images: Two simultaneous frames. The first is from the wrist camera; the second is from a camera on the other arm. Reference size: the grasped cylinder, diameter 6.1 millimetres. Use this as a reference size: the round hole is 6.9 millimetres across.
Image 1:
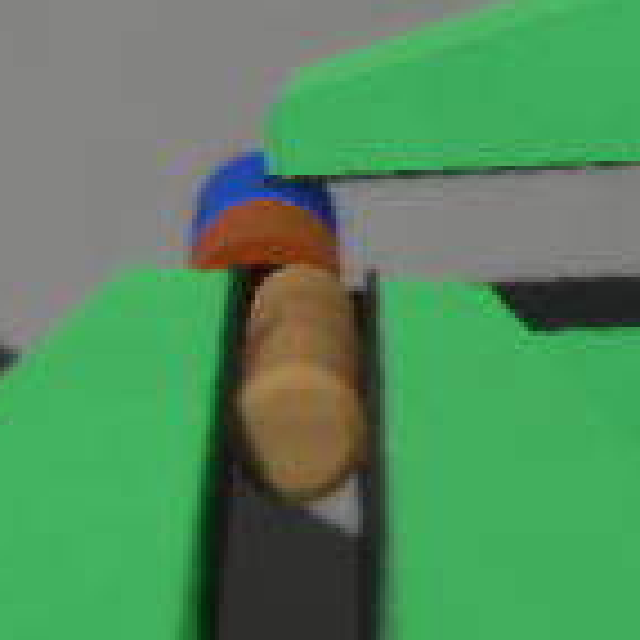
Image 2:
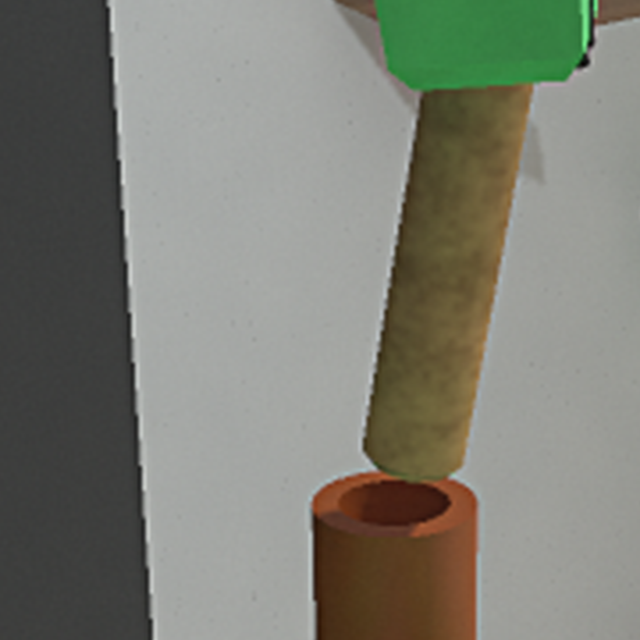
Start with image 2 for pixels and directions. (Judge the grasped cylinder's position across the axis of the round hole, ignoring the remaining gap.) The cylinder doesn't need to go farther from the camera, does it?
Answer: Yes, it does.
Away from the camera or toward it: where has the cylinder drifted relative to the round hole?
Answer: Toward it
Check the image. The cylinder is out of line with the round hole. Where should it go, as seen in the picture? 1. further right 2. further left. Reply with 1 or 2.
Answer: 2
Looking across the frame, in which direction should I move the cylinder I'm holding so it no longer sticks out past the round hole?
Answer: To the left.
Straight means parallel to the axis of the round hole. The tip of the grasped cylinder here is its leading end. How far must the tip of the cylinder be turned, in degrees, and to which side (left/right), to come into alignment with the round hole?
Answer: 10 degrees, right
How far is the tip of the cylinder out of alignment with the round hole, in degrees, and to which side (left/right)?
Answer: 10 degrees, left
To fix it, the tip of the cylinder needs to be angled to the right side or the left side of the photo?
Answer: It needs to be angled to the right side.
